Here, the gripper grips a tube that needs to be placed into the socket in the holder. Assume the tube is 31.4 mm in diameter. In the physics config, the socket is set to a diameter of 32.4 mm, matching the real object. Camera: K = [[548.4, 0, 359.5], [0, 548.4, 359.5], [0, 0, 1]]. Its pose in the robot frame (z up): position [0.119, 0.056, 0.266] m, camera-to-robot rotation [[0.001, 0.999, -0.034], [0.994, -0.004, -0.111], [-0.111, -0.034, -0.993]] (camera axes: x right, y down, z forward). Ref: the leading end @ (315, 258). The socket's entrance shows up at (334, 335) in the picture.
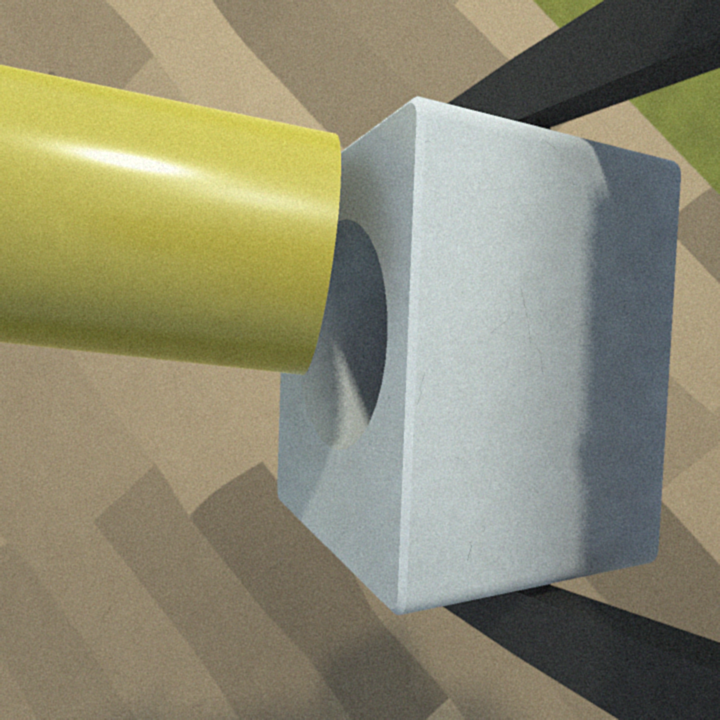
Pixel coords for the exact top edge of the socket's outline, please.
(341, 220)
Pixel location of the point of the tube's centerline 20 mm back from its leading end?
(158, 234)
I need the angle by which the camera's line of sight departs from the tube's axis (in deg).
83
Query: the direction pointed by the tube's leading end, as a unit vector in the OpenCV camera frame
[0.97, 0.11, 0.22]
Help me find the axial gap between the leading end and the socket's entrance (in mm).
4
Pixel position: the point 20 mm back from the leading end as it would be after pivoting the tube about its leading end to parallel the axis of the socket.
(156, 242)
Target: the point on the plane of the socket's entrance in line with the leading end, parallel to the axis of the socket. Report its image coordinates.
(345, 261)
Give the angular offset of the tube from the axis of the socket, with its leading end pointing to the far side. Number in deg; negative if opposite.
-13
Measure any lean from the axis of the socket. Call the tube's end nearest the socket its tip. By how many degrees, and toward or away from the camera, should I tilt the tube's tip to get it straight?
13 degrees, away from the camera.
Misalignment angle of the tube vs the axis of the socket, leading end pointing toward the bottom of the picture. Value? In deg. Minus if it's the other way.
4
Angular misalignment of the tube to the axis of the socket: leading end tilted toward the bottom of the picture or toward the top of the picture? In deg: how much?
4° down
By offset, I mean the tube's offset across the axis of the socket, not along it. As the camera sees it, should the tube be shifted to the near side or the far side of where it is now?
the far side
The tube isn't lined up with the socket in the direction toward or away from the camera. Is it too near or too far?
Too near
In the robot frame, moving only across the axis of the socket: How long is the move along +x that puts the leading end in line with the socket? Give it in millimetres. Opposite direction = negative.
10
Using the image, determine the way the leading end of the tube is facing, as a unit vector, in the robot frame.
[0.11, 0.94, -0.33]
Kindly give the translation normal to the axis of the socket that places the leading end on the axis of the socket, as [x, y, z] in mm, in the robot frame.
[9.9, -2.1, -3.4]
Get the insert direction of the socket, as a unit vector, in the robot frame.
[0.00, 0.85, -0.52]
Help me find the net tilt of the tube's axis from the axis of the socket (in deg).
14
